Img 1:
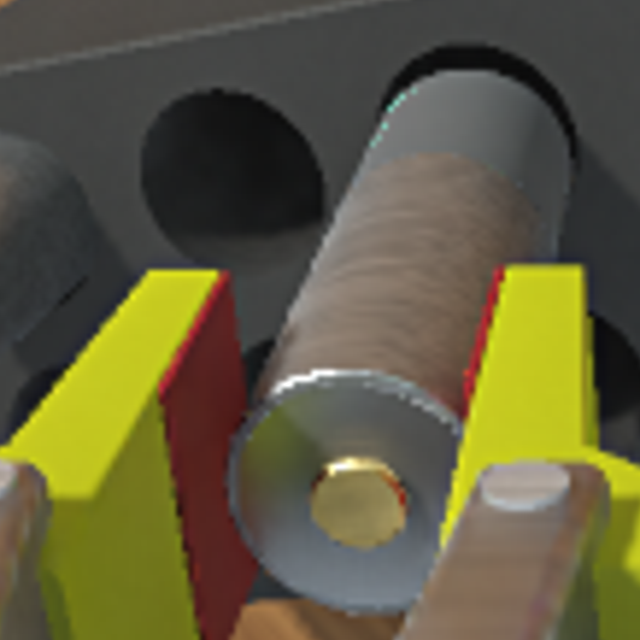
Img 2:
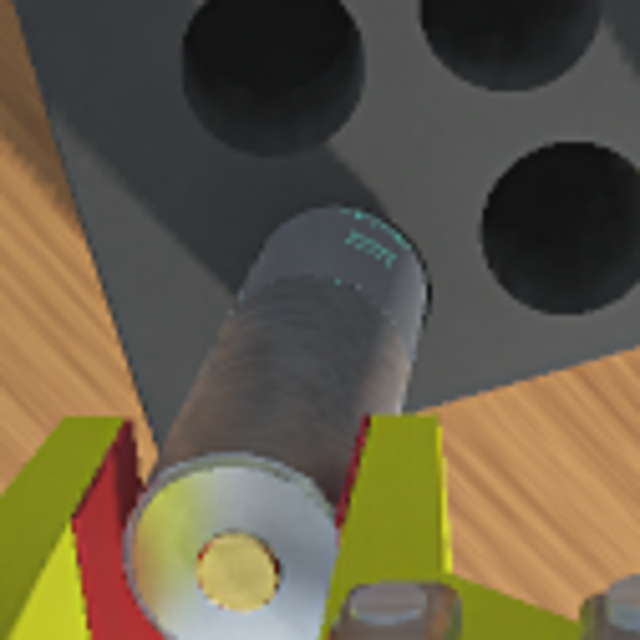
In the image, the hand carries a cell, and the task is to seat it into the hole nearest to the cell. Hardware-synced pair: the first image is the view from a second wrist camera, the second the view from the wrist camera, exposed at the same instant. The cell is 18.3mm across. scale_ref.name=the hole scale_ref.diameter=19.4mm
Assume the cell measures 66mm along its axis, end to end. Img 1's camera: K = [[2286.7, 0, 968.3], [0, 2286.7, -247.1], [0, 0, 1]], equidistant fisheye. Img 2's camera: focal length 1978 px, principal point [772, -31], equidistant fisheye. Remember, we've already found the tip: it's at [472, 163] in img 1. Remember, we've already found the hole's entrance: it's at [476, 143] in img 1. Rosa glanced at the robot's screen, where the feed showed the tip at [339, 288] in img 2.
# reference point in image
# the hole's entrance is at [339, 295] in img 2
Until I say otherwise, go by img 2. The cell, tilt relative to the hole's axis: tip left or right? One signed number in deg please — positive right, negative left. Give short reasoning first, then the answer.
Tip at [339, 288]
50 mm back along its center line: [269, 485]
If it were straight, that would be at [367, 472]
The difference has a component of 99.2 px left
At about 12.24 px/mm, that's 99.2 / 12.24 = 8.1 mm
Its rear end leans asin(8.1 / 50) = 9° that way, so its tip points right
=> 9

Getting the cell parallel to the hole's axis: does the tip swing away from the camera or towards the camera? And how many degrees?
0 deg
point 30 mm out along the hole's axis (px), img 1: [375, 271]
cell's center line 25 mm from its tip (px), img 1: [437, 267]
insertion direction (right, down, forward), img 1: [0.07, -0.18, 0.98]
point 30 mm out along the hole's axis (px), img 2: [354, 393]
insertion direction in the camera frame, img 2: [-0.25, -0.14, 0.96]
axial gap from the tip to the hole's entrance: 1.8 mm
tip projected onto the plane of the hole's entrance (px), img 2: [339, 283]
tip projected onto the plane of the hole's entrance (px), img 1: [477, 156]
